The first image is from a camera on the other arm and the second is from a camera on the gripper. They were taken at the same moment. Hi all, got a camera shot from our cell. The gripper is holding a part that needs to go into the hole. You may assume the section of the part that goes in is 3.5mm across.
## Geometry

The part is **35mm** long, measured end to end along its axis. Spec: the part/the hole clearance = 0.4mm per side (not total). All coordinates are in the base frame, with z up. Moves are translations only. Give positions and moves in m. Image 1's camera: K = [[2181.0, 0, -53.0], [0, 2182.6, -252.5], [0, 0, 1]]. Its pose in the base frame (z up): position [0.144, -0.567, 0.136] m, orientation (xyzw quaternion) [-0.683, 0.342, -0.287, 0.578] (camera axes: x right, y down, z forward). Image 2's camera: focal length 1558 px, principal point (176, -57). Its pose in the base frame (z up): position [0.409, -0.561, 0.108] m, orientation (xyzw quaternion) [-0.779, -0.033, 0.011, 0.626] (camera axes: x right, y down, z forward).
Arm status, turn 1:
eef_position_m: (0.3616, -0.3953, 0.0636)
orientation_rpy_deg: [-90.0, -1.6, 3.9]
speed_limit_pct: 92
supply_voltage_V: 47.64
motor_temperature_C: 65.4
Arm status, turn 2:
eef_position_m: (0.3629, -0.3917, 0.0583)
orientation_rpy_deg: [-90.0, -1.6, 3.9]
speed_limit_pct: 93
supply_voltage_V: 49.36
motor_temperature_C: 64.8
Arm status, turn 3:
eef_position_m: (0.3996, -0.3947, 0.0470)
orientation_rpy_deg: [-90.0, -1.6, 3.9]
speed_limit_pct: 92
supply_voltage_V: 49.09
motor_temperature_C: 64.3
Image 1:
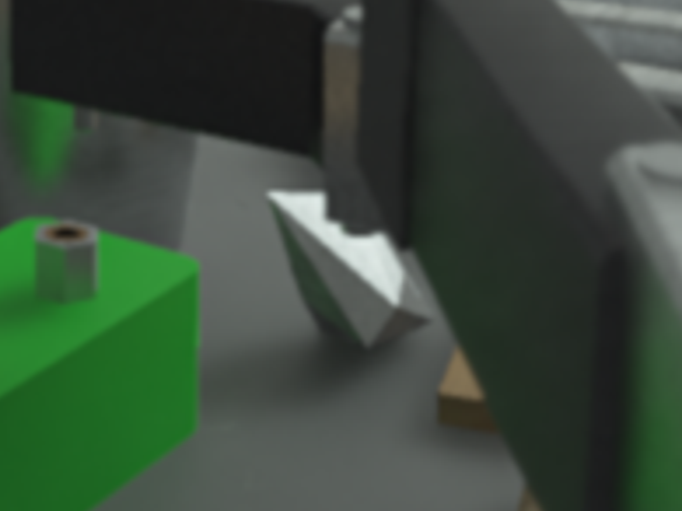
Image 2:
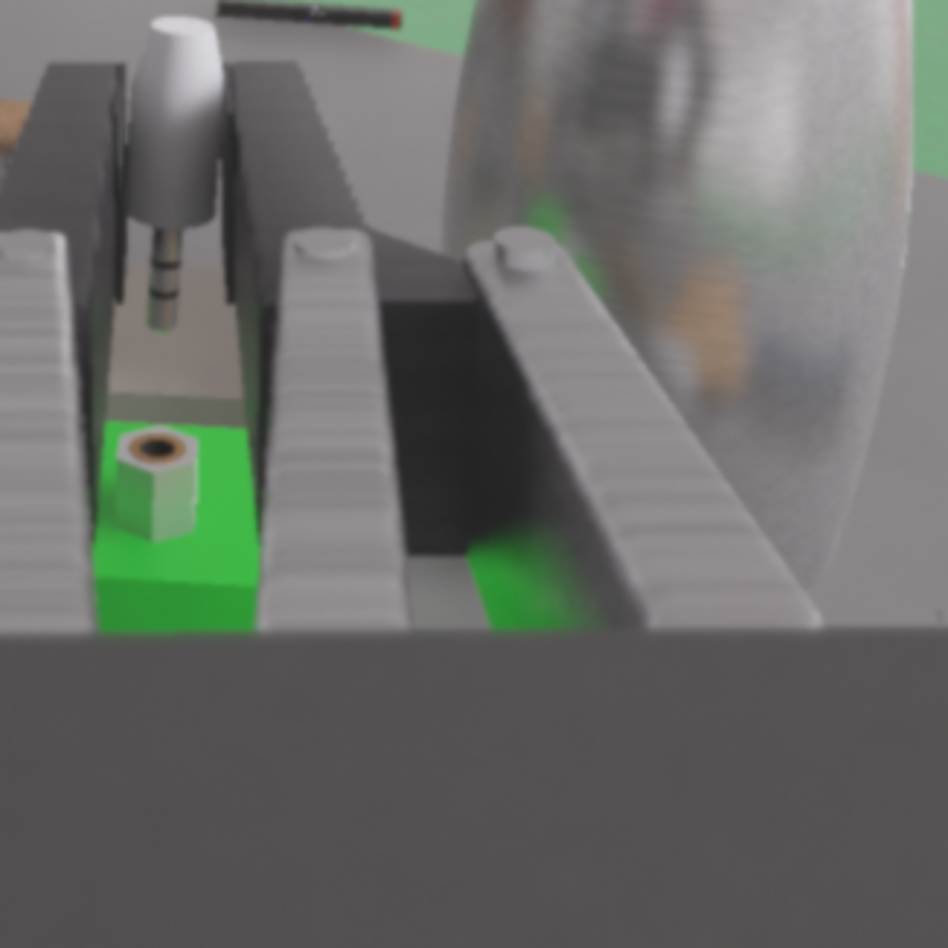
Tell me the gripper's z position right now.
0.0470 m
